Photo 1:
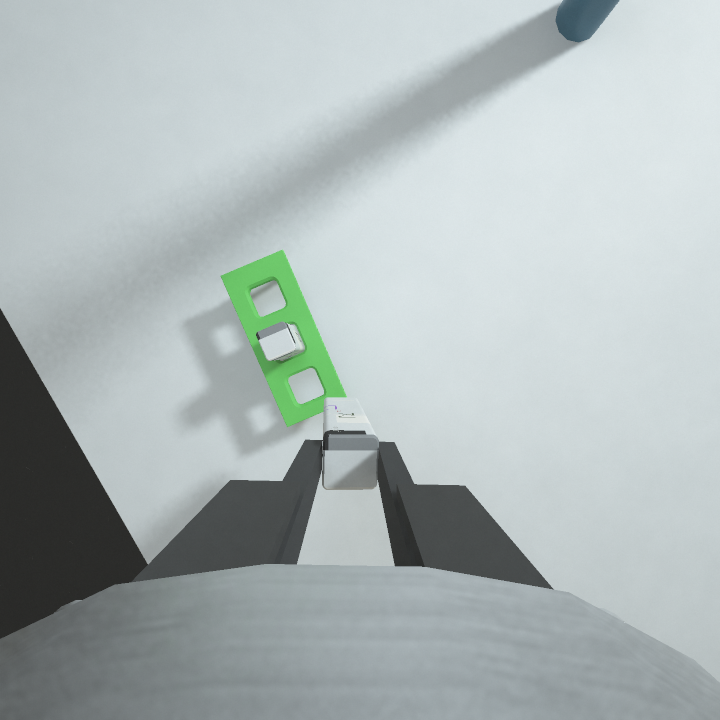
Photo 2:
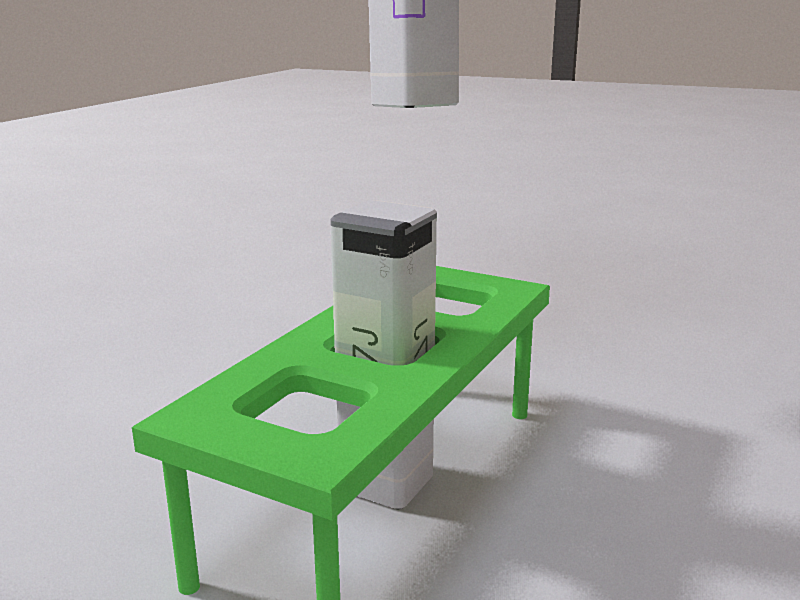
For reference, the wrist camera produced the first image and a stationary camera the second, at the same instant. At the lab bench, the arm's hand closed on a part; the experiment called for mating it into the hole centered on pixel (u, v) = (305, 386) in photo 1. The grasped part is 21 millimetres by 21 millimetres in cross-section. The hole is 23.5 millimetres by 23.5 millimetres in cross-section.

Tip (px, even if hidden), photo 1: [340, 414]
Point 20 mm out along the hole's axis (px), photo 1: [301, 389]
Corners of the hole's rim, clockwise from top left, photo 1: [285, 378], [313, 366], [325, 394], [297, 406]
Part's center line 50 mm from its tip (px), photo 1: [345, 439]
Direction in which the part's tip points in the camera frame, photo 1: [-0.10, -0.07, 0.99]
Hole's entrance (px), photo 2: [445, 294]
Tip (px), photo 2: [414, 105]
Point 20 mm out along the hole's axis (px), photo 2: [446, 231]
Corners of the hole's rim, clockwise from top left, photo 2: [392, 300], [428, 276], [495, 289], [464, 314]
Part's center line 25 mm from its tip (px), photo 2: [413, 21]
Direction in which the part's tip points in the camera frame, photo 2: [0.02, 0.96, 0.29]
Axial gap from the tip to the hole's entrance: 5.22 cm
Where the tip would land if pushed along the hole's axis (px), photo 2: [414, 263]
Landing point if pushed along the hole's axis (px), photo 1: [342, 401]

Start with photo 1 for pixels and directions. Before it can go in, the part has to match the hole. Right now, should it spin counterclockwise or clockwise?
counterclockwise

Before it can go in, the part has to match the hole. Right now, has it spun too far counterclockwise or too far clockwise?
clockwise

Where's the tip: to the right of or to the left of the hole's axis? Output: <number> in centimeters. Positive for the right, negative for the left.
2.86

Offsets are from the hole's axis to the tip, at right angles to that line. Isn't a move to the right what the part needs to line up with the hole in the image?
No

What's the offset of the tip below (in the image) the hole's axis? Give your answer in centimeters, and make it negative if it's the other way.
1.12

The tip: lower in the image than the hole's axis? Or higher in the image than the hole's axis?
Lower

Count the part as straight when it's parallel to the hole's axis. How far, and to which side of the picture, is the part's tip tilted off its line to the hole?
4° to the left

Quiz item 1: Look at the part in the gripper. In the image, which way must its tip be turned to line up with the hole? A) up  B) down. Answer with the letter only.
B

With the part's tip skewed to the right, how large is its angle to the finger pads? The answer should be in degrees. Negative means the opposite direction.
-5

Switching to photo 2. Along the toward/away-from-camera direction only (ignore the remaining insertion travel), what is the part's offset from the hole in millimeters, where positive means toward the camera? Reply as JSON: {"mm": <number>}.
{"mm": -29.1}

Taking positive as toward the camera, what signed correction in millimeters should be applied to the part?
+29.1 mm
